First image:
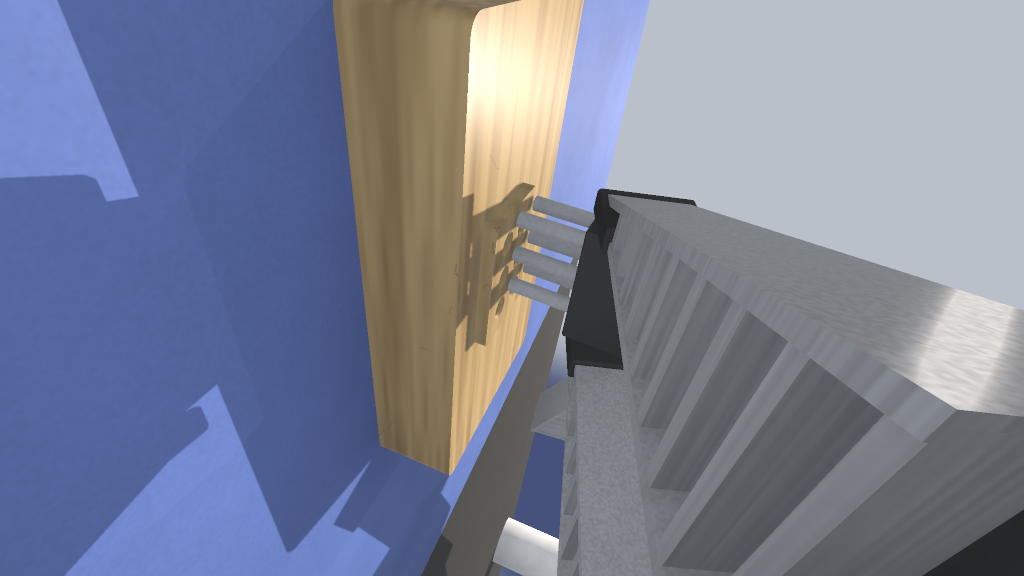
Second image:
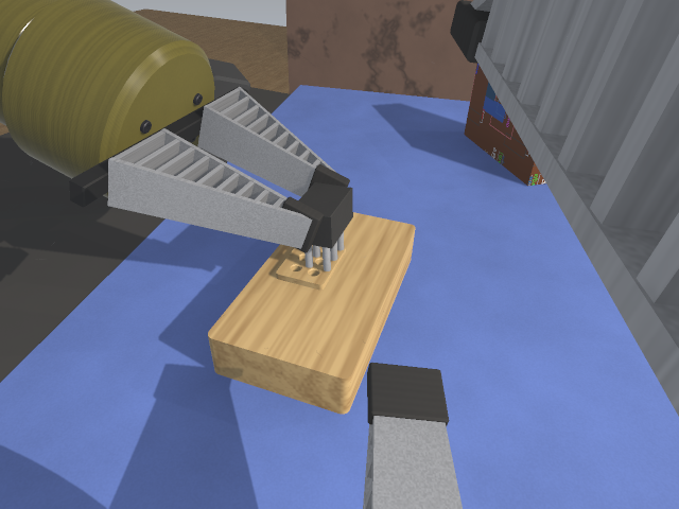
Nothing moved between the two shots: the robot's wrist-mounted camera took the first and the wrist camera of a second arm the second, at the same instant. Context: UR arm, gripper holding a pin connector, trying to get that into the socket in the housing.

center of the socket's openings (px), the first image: (511, 267)
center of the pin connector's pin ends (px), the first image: (522, 244)
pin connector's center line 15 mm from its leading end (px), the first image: (590, 267)
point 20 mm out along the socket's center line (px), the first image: (604, 296)
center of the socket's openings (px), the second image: (312, 259)
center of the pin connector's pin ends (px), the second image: (325, 257)
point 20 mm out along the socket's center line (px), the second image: (311, 219)
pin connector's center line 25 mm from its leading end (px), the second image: (322, 206)
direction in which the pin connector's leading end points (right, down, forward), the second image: [0.03, 0.82, 0.57]
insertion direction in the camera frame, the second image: [-0.02, 0.81, 0.59]
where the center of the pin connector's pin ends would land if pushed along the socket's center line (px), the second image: (325, 257)
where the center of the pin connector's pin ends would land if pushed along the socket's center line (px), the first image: (520, 243)

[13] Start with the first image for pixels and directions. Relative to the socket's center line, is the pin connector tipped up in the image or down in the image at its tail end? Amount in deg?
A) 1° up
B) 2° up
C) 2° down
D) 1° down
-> C

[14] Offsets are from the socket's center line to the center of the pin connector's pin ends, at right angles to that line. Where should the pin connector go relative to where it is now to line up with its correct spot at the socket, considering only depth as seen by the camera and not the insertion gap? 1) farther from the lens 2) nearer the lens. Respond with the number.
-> 2

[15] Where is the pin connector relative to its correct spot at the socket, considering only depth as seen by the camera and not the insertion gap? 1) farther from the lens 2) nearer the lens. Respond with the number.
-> 1

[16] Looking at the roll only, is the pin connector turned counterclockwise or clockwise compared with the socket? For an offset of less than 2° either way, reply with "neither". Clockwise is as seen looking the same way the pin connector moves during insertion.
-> neither

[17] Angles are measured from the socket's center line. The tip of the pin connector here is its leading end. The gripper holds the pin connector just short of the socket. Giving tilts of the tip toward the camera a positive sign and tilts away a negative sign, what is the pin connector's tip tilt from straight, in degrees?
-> -3°

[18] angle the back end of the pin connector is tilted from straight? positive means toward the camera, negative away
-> +3°

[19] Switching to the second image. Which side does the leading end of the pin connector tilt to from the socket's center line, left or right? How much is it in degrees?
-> right, 3°

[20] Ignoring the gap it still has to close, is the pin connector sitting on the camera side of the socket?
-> No

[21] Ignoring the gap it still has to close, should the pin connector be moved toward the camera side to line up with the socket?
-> Yes

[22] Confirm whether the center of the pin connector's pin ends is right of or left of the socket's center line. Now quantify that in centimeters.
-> right, 0.56 cm

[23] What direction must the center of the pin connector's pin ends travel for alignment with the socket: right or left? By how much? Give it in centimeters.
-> left, 0.56 cm
